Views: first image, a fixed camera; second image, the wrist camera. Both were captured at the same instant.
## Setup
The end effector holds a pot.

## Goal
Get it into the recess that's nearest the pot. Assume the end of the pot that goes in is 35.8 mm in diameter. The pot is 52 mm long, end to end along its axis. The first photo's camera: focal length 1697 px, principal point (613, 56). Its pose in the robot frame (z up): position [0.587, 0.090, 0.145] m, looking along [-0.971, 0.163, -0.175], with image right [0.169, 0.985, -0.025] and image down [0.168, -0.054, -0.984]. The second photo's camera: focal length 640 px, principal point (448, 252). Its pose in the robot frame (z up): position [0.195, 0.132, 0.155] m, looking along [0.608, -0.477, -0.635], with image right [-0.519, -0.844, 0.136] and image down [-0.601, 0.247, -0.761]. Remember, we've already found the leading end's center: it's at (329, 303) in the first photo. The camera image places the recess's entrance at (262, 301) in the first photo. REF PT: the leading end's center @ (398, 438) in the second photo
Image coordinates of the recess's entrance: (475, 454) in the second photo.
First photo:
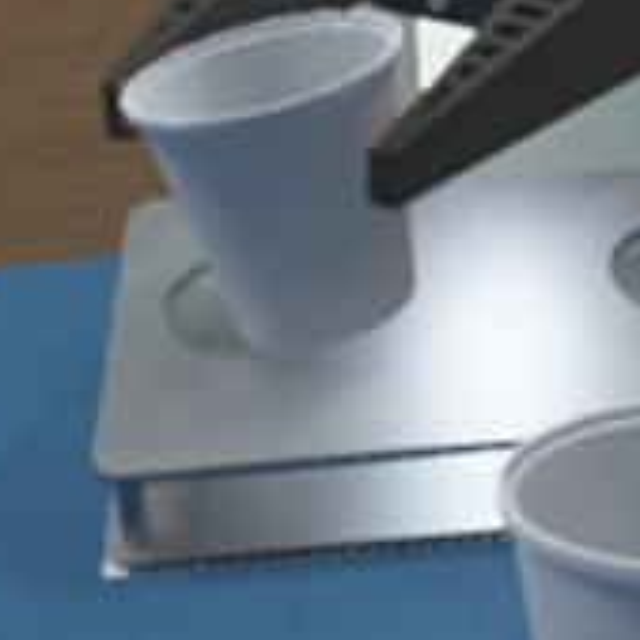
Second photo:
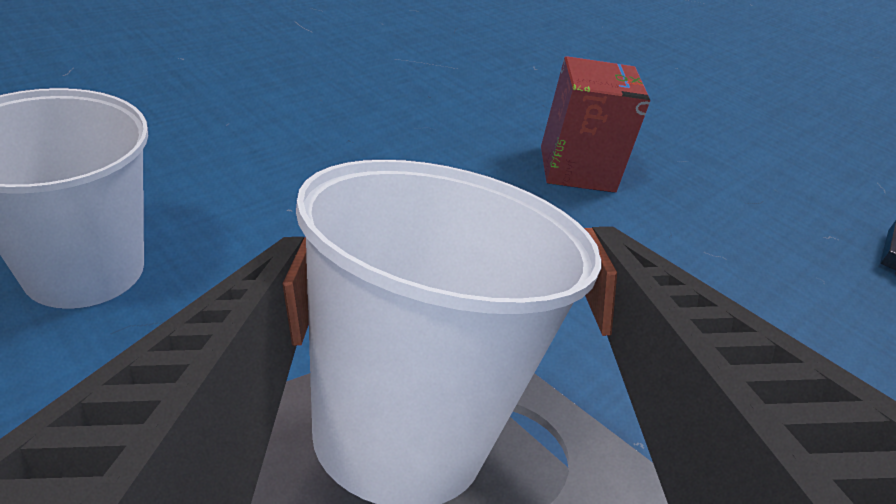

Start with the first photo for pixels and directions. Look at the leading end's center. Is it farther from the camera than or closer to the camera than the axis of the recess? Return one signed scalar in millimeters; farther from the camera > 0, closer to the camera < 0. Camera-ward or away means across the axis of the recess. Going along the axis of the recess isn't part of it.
-9

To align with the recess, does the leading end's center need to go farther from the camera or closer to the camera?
farther

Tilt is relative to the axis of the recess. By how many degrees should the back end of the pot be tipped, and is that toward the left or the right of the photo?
10°, toward the right.

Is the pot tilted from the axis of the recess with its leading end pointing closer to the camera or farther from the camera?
closer

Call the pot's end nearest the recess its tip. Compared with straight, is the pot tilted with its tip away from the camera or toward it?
It's tilted with its tip toward the camera.
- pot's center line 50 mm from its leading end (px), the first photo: (265, 71)
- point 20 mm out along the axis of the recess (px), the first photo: (255, 218)
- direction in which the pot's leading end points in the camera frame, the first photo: [0.18, 0.92, 0.34]
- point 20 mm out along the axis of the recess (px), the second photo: (474, 376)
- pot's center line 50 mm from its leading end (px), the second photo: (450, 226)
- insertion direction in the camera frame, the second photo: [0.03, 0.91, 0.42]
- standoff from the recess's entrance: 5 mm
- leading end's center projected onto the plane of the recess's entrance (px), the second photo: (400, 455)
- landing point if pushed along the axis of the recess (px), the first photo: (330, 322)
